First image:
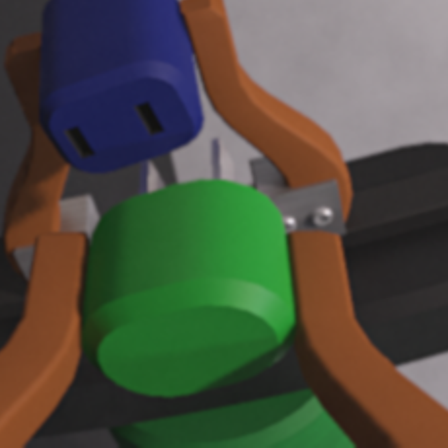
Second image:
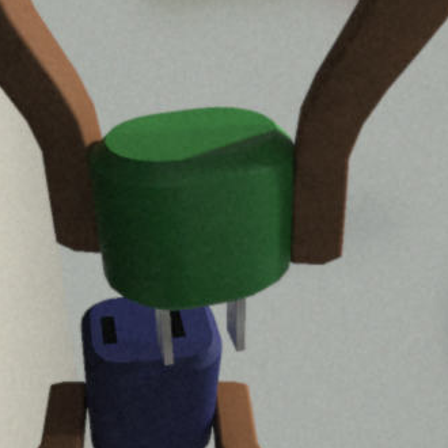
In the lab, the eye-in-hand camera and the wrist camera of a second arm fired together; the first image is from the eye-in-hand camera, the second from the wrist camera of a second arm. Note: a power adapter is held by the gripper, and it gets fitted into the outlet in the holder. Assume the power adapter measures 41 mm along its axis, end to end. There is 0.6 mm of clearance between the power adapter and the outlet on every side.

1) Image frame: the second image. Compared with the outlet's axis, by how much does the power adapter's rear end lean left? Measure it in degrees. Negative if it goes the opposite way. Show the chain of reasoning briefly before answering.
Leading end at (201, 348)
30 mm back along its center line: (194, 197)
If it were straight, that would be at (212, 206)
The difference has a component of 17.7 px left
At about 6.67 px/mm, that's 17.7 / 6.67 = 2.7 mm
Its rear end leans asin(2.7 / 30) = 5° that way, so its leading end points right
=> +5
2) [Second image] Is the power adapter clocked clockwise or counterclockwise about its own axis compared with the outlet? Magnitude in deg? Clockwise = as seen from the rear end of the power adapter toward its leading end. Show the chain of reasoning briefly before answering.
Across its leading end, its midline runs from (161, 355) to (239, 340)
Matched to the outlet, that would run from (161, 354) to (240, 341)
So it's rolled about 2° counterclockwise
=> counterclockwise, 2°
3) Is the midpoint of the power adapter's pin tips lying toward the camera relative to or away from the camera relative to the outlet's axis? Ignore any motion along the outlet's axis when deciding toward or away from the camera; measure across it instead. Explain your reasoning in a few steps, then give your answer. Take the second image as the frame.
The second image: leading end at (201, 348), outlet at (142, 327)
The first image: leading end at (187, 161), outlet at (114, 131)
Let g be the gap along the axis, d the offset away from the second image's camera, and s the offset to the right in the second image
s ≈ 10.8 mm
In the second image it looks -3.8 mm out along the axis: 0.72 g + 0.69 d - 0.04 s = -3.8
In the first image it looks 6.0 mm out along the axis: 0.68 g - 0.72 d - 0.12 s = 6.0
Solving: g = 2.6 mm, d = -7.6 mm
=> toward
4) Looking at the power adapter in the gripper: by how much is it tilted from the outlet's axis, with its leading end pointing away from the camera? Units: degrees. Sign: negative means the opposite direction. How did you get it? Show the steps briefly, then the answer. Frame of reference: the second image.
If it were straight, the power adapter would be seen about 44° from end-on
It's seen about 49° from end-on
Its rear end leans 49 - 44 = 5° away from the camera, so its leading end points toward the camera
=> -5
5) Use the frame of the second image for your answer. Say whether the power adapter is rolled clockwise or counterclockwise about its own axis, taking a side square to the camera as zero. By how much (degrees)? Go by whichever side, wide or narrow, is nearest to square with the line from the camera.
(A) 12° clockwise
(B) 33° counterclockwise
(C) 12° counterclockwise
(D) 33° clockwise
C
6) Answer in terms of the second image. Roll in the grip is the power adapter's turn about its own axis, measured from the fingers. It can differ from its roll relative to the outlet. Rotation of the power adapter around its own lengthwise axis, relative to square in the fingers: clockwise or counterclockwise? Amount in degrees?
counterclockwise, 23°
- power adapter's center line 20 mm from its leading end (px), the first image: (187, 246)
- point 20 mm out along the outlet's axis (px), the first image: (120, 220)
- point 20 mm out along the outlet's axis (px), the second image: (142, 241)
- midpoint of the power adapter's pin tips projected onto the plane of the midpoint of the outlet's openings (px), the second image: (200, 358)
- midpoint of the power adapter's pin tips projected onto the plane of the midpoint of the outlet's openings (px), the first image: (185, 150)
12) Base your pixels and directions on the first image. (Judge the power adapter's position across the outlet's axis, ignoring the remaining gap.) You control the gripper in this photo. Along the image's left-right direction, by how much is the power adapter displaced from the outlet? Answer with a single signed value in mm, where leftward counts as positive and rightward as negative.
-11.6 mm
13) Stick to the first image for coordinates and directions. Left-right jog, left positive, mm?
11.6 mm
